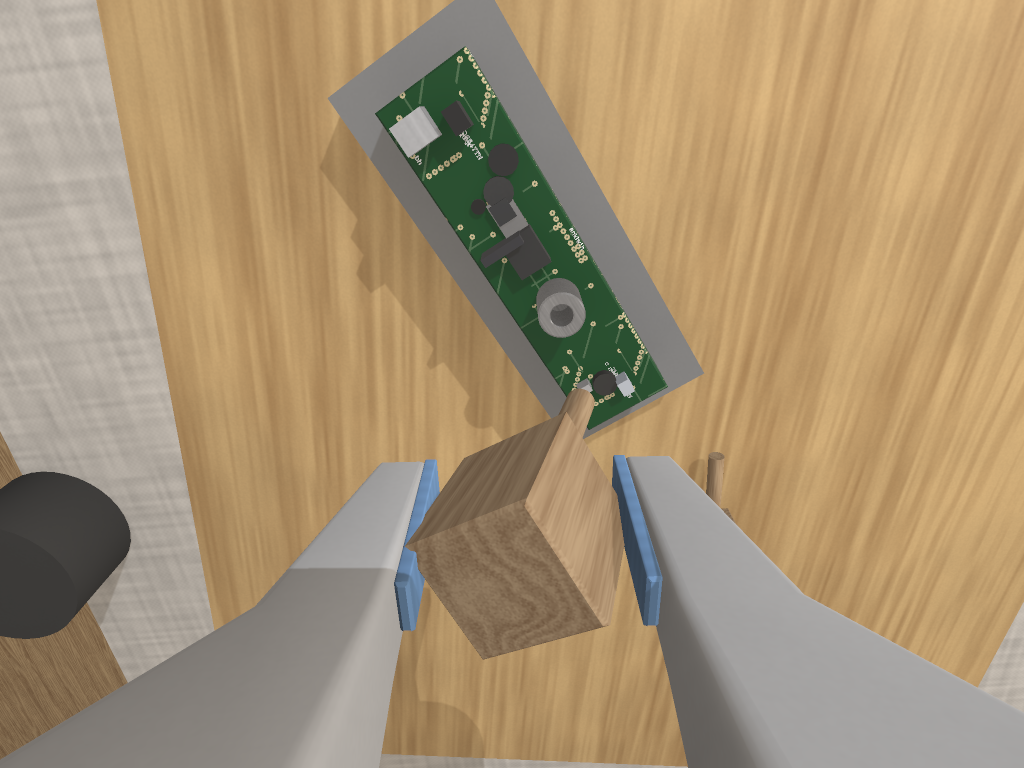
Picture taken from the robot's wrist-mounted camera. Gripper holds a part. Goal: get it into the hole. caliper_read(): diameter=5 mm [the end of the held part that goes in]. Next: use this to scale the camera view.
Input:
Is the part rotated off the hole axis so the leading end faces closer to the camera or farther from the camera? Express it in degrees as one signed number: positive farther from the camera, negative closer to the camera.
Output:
4.7

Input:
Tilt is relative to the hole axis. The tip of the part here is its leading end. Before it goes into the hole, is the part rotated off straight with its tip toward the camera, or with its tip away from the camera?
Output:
It's rotated with its tip away from the camera.

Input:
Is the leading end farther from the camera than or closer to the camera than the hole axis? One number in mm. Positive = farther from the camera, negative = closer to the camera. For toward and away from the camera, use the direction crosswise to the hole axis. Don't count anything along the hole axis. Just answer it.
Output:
3.6

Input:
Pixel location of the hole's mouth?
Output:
[561, 315]

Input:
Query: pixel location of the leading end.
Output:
[580, 401]

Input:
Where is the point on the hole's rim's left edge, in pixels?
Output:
[550, 318]

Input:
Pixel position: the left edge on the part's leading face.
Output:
[566, 403]

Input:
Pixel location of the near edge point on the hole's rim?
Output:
[559, 305]

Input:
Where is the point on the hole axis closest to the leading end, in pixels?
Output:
[576, 383]

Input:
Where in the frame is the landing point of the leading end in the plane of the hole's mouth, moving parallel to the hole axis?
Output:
[565, 330]
